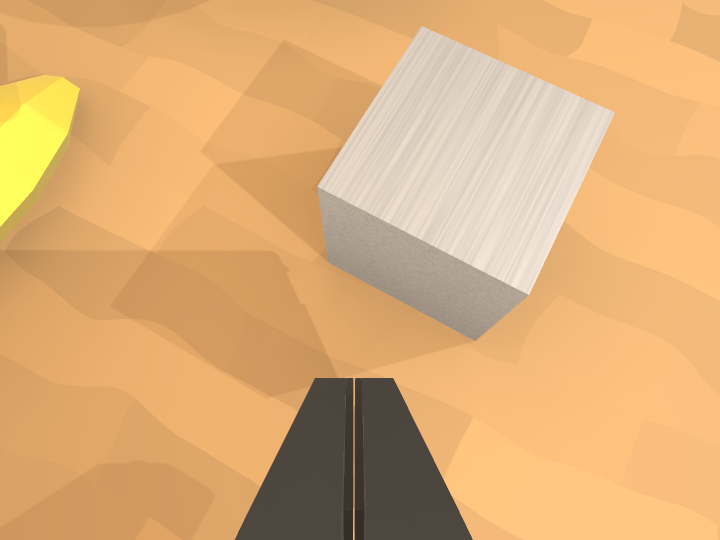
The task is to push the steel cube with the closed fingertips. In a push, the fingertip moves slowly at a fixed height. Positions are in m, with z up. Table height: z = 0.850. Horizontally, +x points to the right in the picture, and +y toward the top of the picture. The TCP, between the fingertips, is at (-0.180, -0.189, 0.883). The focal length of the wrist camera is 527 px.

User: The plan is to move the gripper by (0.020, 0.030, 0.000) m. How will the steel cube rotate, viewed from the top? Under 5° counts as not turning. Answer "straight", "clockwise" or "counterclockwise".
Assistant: counterclockwise

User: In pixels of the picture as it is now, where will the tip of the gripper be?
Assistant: (462, 237)

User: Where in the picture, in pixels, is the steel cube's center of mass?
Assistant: (450, 198)

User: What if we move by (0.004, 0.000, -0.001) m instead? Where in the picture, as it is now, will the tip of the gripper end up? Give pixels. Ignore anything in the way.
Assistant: (376, 407)

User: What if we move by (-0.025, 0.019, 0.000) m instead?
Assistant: (215, 296)

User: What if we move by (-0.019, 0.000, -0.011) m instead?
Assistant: (254, 410)
